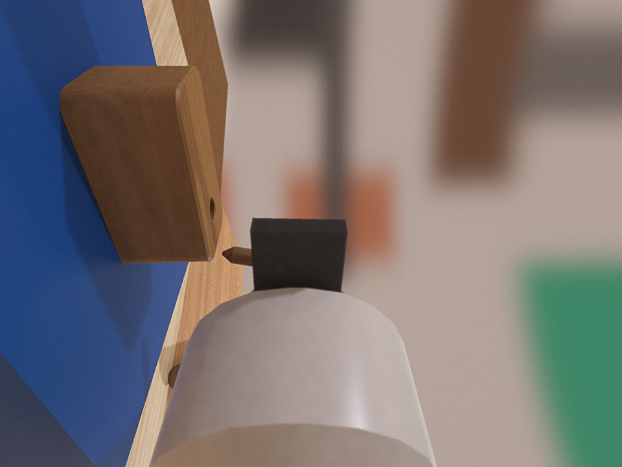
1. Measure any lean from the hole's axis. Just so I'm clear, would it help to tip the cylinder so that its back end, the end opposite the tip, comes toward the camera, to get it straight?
Yes

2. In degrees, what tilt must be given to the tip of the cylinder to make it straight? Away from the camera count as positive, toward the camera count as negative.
+6°

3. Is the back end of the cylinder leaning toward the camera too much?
No

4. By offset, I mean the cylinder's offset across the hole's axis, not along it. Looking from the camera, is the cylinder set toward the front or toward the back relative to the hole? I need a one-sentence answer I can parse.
It is set toward the back.

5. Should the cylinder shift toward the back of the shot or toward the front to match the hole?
Toward the front

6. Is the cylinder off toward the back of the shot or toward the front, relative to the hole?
Toward the back

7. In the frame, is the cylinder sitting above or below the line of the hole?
Below

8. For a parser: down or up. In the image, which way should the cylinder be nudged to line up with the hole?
up

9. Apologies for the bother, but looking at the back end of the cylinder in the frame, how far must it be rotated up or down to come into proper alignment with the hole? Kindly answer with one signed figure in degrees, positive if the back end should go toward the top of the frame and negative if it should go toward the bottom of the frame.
+11°

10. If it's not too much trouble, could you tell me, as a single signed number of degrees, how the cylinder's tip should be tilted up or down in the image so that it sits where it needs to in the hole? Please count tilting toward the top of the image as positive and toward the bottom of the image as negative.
-11°

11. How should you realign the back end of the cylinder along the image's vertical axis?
Tilt it up
